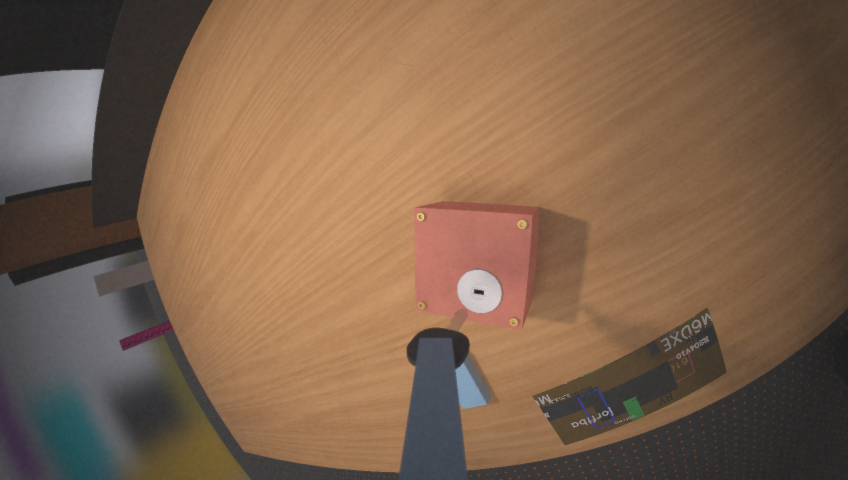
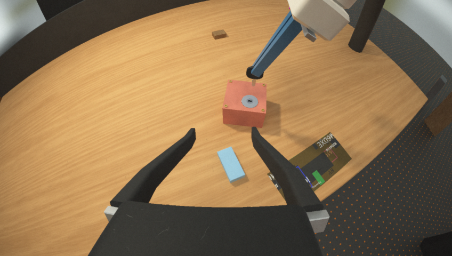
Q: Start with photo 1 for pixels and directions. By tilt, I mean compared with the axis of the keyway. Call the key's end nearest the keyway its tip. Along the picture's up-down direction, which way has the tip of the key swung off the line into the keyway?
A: Upward

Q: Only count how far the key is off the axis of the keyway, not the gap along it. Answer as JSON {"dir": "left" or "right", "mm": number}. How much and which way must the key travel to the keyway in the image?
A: {"dir": "left", "mm": 2.4}

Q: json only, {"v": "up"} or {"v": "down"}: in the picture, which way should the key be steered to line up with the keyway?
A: {"v": "down"}

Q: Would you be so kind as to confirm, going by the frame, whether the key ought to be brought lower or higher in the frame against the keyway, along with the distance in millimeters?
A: Lower, 3.3 mm

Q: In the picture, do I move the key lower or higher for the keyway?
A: Move it lower in the picture.
